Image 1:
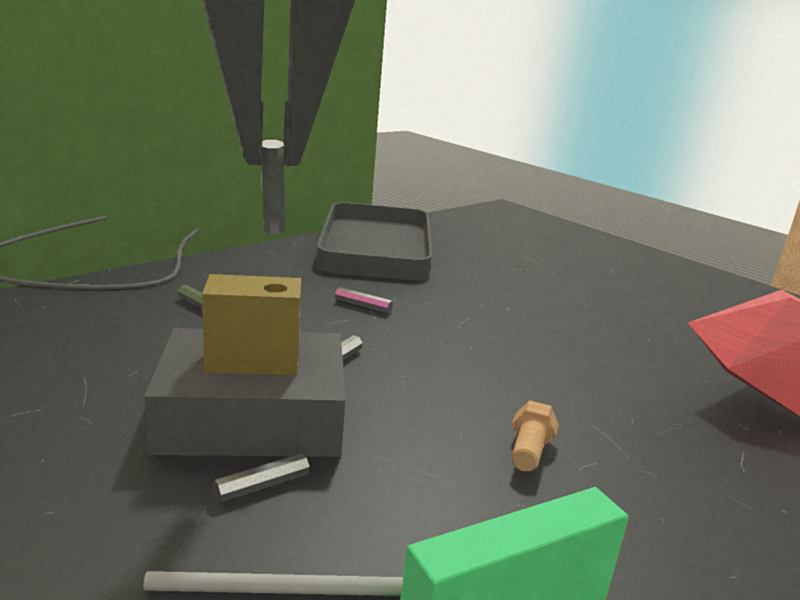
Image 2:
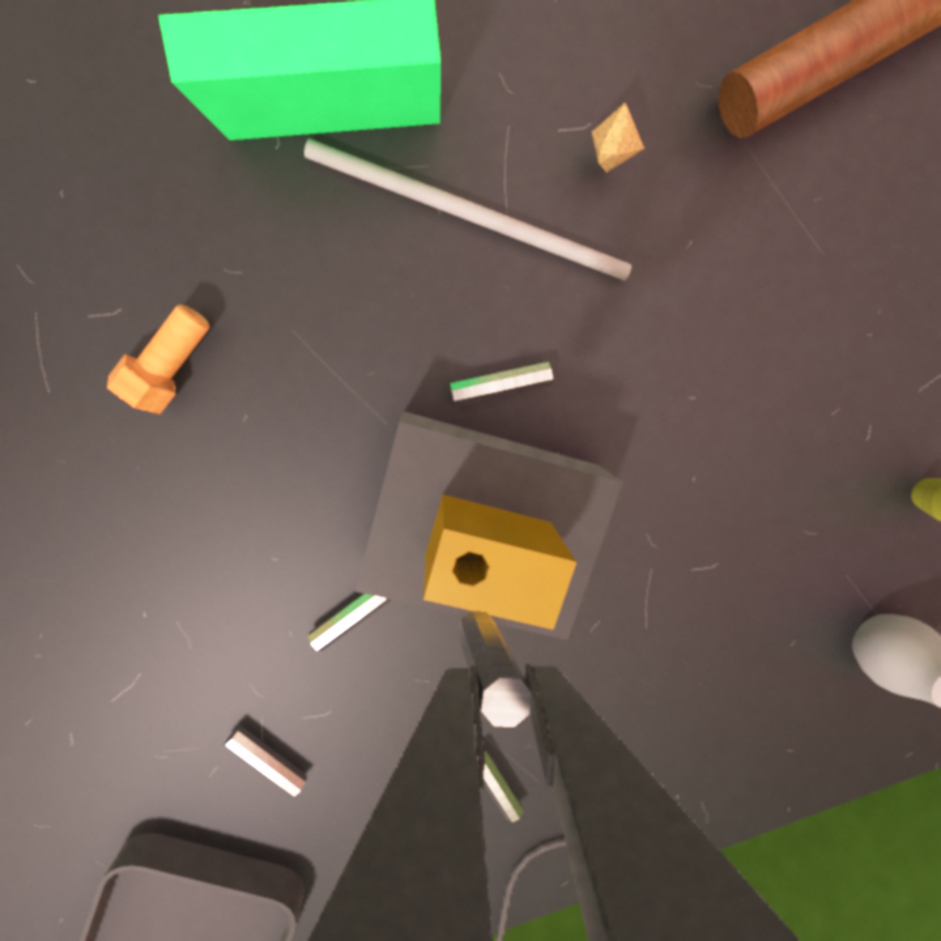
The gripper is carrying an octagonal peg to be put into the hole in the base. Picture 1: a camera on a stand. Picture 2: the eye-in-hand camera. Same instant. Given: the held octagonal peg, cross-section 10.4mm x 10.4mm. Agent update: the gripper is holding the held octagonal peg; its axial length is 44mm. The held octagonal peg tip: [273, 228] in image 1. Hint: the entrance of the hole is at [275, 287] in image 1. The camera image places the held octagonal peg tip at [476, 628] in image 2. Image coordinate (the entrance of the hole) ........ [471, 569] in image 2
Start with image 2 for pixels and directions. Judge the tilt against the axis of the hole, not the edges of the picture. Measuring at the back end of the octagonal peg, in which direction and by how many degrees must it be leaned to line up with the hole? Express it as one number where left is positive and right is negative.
+5°
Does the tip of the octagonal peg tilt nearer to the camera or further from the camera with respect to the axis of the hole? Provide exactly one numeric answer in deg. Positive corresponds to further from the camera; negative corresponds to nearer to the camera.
+8
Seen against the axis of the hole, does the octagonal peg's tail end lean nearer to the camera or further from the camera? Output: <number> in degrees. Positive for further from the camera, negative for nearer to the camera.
-8
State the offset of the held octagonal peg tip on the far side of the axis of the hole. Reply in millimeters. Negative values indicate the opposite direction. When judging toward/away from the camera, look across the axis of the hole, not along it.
+6.0
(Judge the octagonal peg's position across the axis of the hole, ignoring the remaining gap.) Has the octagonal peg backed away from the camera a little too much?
Yes
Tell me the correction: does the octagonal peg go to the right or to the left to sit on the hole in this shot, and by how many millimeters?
To the right, 1.0 millimeters
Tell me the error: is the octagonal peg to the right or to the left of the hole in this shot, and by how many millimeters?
To the left, 1.0 millimeters
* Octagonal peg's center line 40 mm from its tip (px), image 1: [272, 152]
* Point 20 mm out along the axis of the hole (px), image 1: [276, 250]
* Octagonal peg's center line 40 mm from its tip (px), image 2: [503, 693]
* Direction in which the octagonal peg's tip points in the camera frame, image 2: [-0.15, -0.07, 0.99]
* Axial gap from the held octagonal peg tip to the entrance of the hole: 29.3 mm
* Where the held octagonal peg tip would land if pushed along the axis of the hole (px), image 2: [470, 585]
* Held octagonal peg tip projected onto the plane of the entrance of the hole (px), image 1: [272, 283]
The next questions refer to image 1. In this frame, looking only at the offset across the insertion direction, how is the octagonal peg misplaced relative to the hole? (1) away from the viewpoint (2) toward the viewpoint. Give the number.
1
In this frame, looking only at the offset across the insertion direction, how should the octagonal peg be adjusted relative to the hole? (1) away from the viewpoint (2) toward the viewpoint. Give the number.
2
